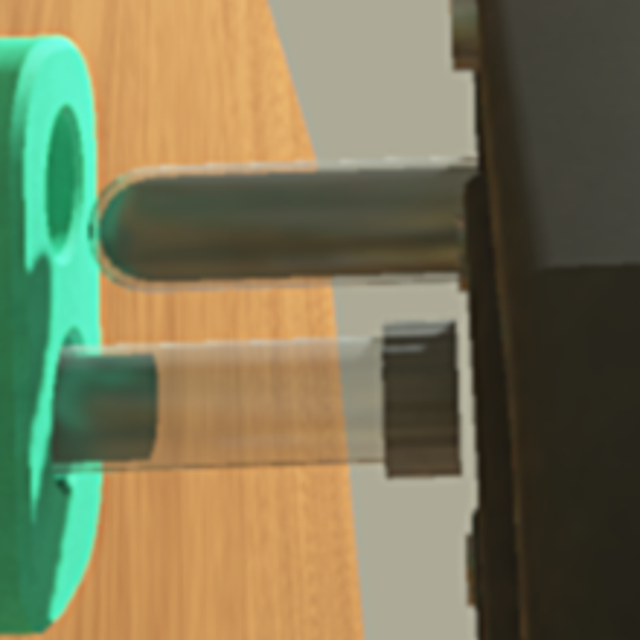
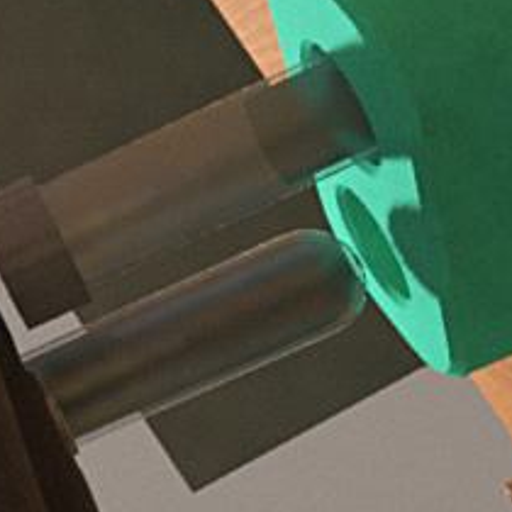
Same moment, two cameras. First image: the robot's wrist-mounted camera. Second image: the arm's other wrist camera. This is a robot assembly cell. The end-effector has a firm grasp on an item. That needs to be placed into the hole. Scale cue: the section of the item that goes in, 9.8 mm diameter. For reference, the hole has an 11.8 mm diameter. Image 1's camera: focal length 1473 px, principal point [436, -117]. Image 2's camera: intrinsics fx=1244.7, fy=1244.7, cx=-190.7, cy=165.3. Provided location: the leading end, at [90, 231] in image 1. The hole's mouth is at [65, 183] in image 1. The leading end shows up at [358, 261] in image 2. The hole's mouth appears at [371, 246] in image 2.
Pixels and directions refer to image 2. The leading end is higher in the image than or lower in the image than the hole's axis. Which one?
Lower
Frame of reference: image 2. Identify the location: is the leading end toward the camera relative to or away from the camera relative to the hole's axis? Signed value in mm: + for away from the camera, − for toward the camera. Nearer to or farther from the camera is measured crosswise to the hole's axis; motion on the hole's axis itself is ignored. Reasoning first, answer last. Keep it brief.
Image 2: leading end at [358, 261], hole at [371, 246]
Image 1: leading end at [90, 231], hole at [65, 183]
Let g be the gap along the axis, d the offset away from image 2's camera, and s the offset downward in image 2
s ≈ 0.7 mm
In image 2 it looks 1.6 mm out along the axis: 0.98 g + 0.22 d = 1.6
In image 1 it looks 3.8 mm across the axis (down is positive): -0.87 d - 0.49 s = 3.8
Solving: g = 2.7 mm, d = -4.8 mm
Answer: -4.8
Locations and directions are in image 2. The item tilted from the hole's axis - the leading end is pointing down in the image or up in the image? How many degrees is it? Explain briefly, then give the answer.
Leading end at [358, 261]
20 mm back along its center line: [153, 353]
If it were straight, that would be at [153, 353]
The difference has a component of 0.0 px down in the image
At about 11.12 px/mm, that's 0.0 / 11.12 = 0.0 mm
Its back end leans asin(0.0 / 20) = 0° that way
Answer: 0°
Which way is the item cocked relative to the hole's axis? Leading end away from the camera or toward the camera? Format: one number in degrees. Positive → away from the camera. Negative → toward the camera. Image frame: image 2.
0
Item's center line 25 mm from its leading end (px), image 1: [401, 221]
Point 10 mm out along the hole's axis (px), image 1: [186, 179]
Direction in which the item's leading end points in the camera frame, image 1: [-1.00, 0.03, 0.00]
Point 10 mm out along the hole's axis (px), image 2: [272, 291]
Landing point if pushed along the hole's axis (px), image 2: [387, 248]
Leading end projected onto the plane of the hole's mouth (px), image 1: [55, 232]
